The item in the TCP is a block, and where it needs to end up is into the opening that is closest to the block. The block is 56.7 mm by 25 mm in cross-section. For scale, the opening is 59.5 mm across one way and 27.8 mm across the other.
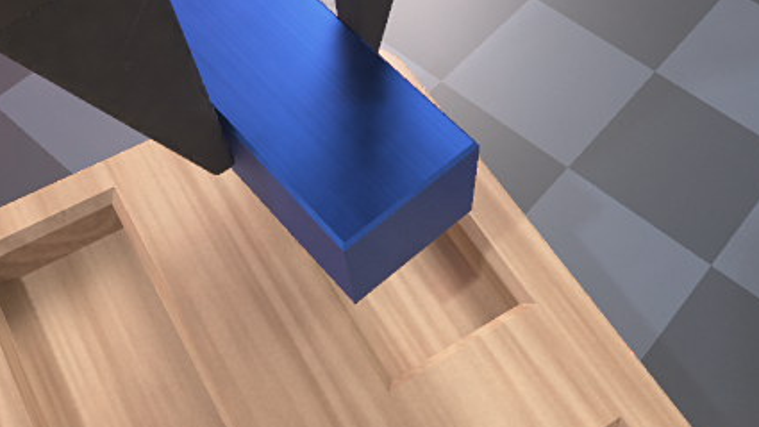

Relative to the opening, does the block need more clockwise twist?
Yes.
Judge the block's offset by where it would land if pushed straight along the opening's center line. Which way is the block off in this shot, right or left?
It's off to the left.
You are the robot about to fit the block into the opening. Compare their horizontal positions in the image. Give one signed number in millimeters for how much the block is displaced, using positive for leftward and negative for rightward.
+10.9 mm
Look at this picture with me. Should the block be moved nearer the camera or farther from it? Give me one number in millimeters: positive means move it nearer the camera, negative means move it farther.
+4.1 mm
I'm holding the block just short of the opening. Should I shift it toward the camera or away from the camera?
I should shift it toward the camera.
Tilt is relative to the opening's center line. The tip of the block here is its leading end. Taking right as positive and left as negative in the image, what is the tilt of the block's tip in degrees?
2°
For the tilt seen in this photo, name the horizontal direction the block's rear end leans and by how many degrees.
Left, 2°
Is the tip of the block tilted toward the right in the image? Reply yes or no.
yes
